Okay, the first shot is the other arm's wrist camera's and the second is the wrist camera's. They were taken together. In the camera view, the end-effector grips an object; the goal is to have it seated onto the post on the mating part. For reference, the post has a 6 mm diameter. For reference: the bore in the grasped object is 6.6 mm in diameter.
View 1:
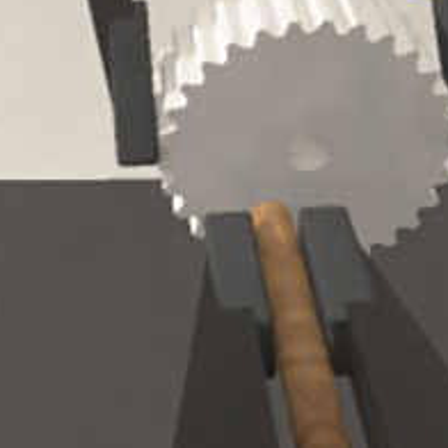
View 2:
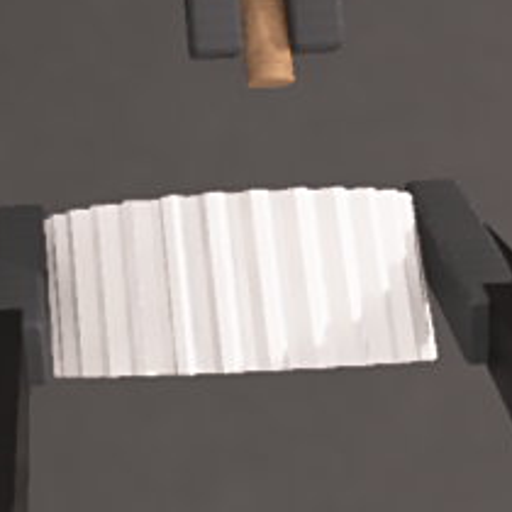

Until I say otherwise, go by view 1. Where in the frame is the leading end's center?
(307, 152)
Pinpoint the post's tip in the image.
(270, 218)
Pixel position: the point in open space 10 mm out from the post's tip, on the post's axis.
(260, 177)
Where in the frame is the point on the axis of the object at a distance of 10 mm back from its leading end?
(297, 117)
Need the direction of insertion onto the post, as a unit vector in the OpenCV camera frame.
[-0.02, 0.42, -0.91]
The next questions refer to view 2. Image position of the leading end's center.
(223, 211)
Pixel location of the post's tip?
(270, 83)
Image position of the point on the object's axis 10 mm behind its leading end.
(232, 292)
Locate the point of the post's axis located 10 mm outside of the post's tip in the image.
(280, 160)
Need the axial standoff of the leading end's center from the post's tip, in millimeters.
15.9 mm
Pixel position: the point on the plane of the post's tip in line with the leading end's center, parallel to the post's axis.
(209, 88)
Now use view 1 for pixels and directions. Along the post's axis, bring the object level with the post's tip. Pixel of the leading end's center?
(326, 215)
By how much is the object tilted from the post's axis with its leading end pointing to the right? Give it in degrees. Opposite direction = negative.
0
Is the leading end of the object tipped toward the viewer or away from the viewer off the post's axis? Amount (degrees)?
0 degrees
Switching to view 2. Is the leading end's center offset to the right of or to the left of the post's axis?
left
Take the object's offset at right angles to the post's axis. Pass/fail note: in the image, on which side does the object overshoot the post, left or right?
Left
